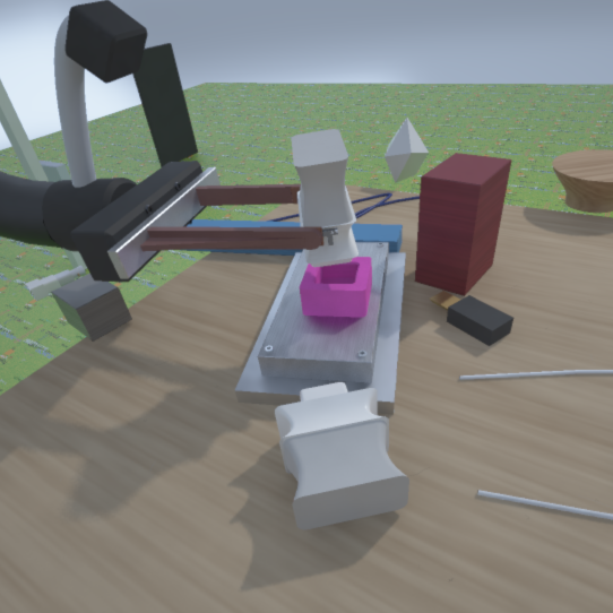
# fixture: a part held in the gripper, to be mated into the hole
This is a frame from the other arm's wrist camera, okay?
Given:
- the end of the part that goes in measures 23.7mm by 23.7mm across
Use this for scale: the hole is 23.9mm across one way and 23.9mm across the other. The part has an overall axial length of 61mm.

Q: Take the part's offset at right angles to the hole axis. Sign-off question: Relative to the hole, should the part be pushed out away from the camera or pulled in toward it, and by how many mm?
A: Out away from the camera, 2 mm
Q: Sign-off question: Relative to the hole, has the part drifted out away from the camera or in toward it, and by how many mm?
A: In toward the camera, 2 mm
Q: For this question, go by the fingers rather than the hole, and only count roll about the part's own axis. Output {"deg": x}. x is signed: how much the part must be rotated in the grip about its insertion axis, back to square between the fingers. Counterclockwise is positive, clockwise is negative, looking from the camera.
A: {"deg": -20}
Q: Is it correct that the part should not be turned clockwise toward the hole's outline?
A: No
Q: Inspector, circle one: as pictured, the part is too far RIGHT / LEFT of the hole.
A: Left
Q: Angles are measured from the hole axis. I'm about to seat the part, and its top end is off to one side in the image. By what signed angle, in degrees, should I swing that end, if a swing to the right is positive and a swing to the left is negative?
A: 2°
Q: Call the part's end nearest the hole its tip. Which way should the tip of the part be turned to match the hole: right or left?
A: Left
